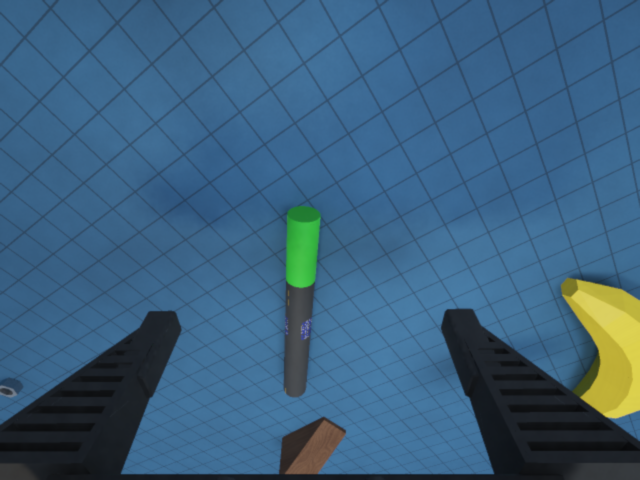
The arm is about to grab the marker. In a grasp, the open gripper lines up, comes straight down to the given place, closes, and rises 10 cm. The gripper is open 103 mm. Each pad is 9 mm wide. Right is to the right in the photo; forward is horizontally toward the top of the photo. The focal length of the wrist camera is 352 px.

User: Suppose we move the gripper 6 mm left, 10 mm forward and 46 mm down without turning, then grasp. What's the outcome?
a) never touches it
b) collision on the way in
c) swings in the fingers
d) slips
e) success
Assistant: d

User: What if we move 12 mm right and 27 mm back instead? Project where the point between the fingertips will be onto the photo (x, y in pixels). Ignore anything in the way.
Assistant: [339, 363]

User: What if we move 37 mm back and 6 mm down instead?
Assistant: [311, 366]

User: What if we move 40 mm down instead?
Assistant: [312, 258]

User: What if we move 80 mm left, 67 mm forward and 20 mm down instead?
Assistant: [71, 133]

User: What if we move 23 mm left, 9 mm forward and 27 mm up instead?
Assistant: [233, 362]

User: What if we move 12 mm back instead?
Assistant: [310, 341]

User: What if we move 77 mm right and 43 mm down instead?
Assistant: [469, 255]
